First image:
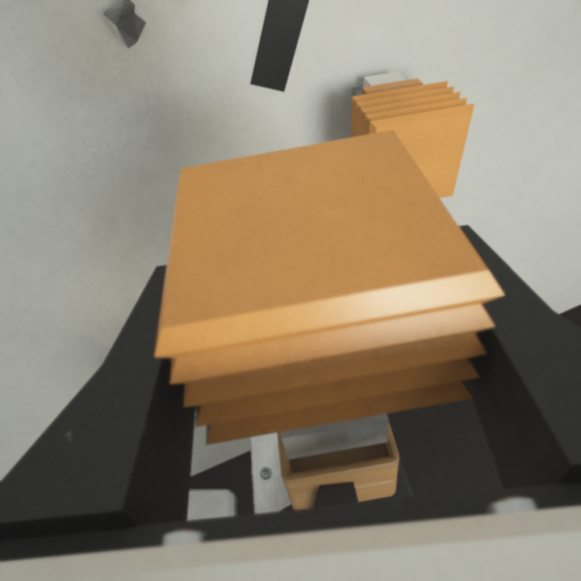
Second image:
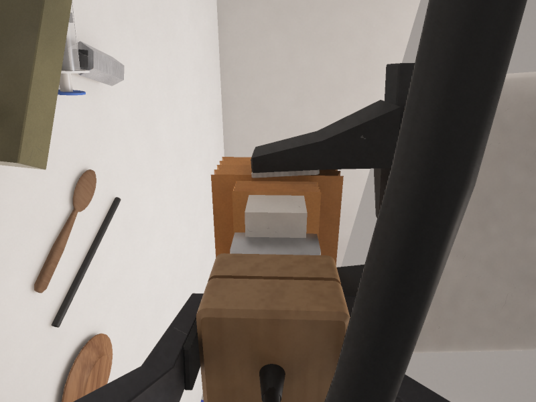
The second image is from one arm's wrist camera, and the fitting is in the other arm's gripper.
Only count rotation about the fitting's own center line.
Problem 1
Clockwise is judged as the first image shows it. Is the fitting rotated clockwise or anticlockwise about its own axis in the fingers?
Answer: Anticlockwise
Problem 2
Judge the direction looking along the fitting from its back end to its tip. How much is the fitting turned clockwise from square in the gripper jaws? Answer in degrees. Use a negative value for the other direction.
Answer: -4.0
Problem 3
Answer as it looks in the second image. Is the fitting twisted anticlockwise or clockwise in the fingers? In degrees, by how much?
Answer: Clockwise, 4.0 degrees
